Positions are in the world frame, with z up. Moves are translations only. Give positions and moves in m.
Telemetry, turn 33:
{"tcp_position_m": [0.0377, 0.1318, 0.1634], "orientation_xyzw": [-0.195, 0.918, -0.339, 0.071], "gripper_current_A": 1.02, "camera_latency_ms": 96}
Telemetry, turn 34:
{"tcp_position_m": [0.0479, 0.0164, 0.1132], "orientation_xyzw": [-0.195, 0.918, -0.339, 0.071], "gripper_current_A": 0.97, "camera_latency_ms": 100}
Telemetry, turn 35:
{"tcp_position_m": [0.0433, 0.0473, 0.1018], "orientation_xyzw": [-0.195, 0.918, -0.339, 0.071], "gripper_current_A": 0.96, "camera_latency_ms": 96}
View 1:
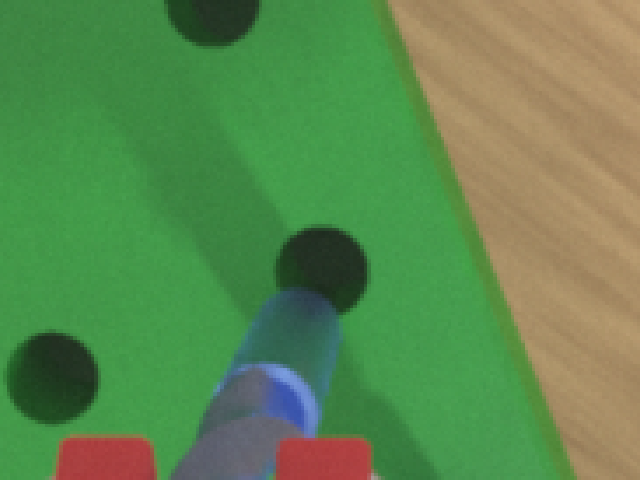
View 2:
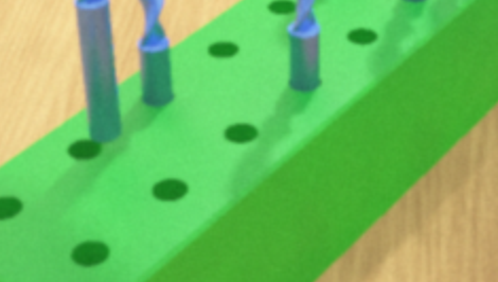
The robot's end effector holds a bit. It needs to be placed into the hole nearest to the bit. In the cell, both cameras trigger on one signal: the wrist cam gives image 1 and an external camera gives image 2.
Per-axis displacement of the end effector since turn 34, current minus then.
[-0.0046, 0.0309, -0.0114]
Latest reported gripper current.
0.96 A
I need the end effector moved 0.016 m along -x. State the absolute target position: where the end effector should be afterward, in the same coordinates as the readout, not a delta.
[0.0273, 0.0473, 0.1018]
